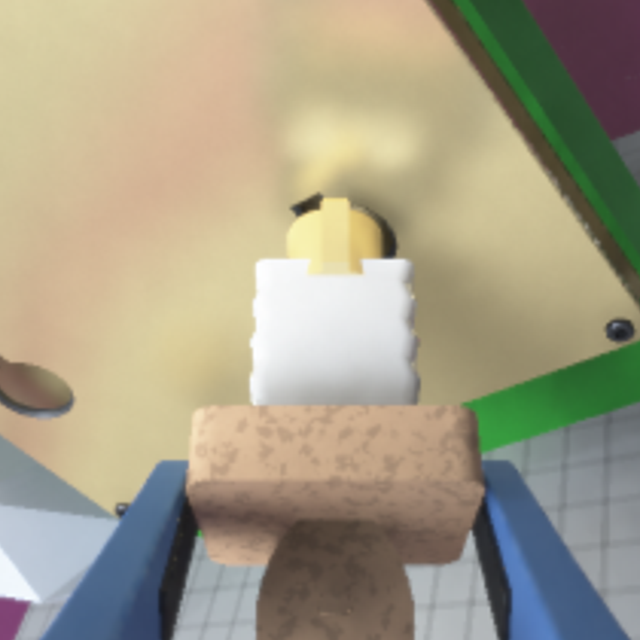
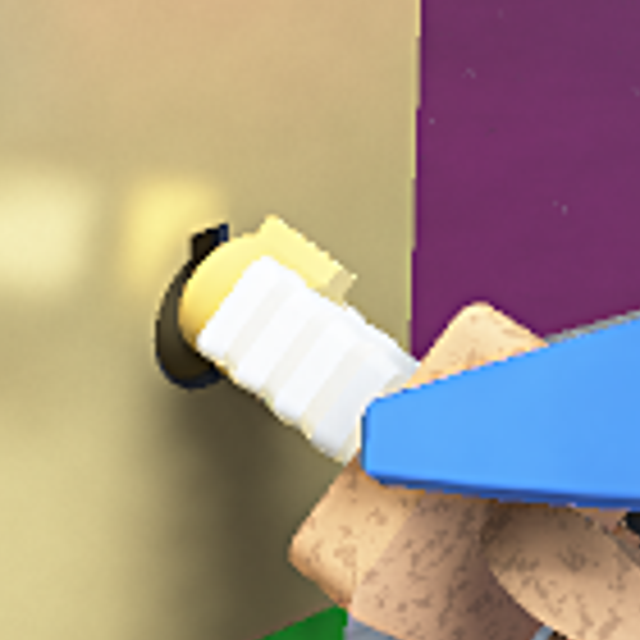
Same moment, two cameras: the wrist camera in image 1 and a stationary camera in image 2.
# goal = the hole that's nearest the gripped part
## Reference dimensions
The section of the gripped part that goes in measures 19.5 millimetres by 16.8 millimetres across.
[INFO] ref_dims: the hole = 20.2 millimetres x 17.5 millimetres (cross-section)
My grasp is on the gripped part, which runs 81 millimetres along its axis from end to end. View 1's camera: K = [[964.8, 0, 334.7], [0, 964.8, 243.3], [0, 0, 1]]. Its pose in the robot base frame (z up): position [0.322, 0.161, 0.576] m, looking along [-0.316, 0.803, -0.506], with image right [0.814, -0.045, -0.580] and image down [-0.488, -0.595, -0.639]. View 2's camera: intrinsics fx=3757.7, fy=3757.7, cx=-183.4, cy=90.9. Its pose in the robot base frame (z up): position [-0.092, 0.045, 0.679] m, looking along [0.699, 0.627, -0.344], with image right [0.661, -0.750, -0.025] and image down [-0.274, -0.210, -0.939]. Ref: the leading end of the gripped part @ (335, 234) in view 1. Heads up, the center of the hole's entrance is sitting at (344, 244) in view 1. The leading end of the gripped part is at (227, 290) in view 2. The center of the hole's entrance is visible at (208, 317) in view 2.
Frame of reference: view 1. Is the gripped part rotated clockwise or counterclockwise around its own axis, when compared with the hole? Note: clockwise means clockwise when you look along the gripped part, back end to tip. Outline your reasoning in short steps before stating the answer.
Across its tip, its midline runs from (290, 234) to (379, 234)
Matched to the hole, that would run from (300, 249) to (371, 219)
So it's rolled about 36° clockwise
=> Clockwise

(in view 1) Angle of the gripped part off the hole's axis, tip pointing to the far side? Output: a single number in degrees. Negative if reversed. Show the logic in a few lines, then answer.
Tip at (335, 234)
50 mm back along its center line: (335, 509)
If it were straight, that would be at (303, 471)
The difference has a component of 42.9 px to the far side
At about 3.94 px/mm, that's 42.9 / 3.94 = 10.9 mm
Its back end leans asin(10.9 / 50) = 13° that way, so its tip points to the near side
=> -13

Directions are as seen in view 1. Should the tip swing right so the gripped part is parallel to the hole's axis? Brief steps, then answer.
Tip at (335, 234)
50 mm back along its center line: (335, 509)
If it were straight, that would be at (303, 471)
The difference has a component of 37.6 px right
At about 6.95 px/mm, that's 37.6 / 6.95 = 5.4 mm
Its back end leans asin(5.4 / 50) = 6° that way, so its tip points left
=> Yes

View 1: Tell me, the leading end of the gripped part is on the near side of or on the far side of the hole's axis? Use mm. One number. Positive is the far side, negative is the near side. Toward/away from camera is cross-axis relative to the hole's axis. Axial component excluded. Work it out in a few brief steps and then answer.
View 1: tip at (335, 234), hole at (344, 244)
View 2: tip at (227, 290), hole at (208, 317)
Let g be the gap along the axis, d the offset away from view 1's camera, and s the offset to the right in view 1
s ≈ -1.9 mm
In view 1 it looks -1.5 mm out along the axis: 0.67 g + 0.74 d + 0.01 s = -1.5
In view 2 it looks -4.2 mm across the axis (down is positive): 0.99 d + 0.16 s = -4.2
Solving: g = 2.1 mm, d = -3.9 mm
=> -3.9
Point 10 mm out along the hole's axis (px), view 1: (339, 282)
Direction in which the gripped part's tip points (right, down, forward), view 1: [0.00, -0.82, 0.57]
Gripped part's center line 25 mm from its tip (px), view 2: (359, 395)
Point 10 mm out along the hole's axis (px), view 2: (265, 341)
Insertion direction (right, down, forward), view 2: [-0.63, -0.25, 0.73]
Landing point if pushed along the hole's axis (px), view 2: (215, 285)
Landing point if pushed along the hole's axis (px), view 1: (336, 227)
